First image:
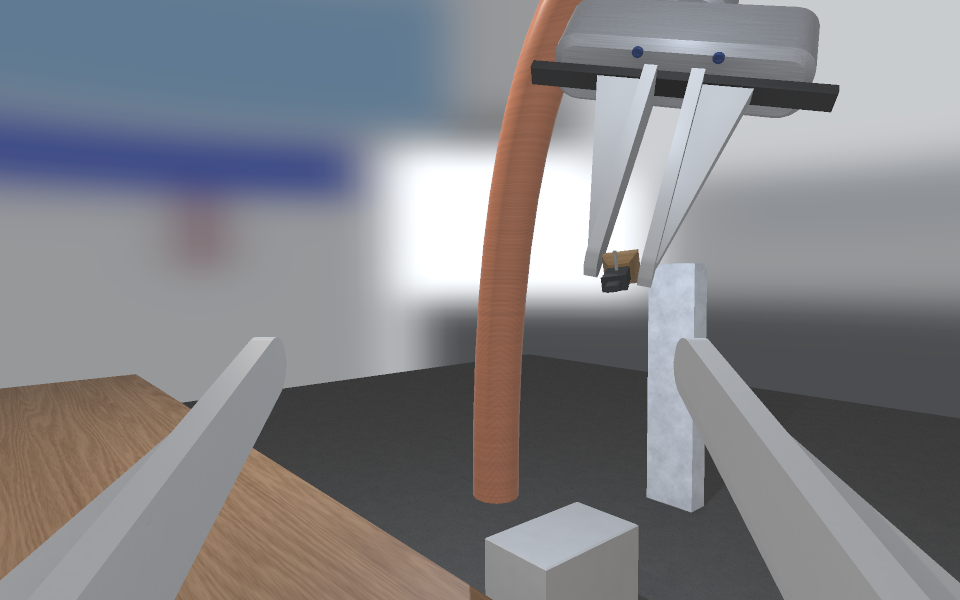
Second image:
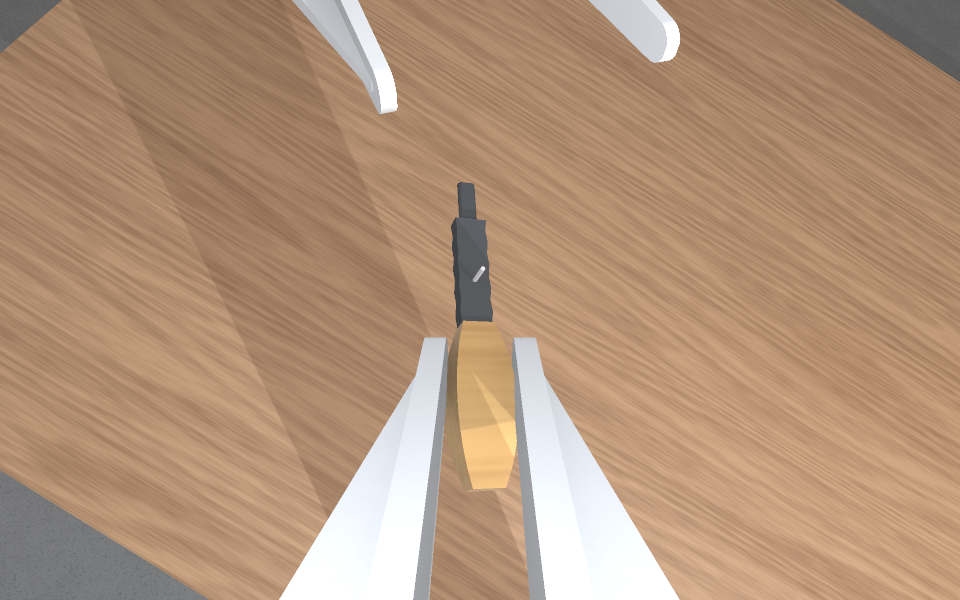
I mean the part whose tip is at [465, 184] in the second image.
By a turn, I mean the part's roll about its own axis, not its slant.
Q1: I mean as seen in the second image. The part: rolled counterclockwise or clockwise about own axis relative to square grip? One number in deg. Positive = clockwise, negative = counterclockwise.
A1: +17

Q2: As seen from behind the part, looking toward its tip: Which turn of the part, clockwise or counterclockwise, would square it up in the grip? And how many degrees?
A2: Counterclockwise, 17°

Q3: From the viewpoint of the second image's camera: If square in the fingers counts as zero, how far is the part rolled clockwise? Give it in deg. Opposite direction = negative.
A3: +17

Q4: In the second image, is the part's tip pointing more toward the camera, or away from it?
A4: Away
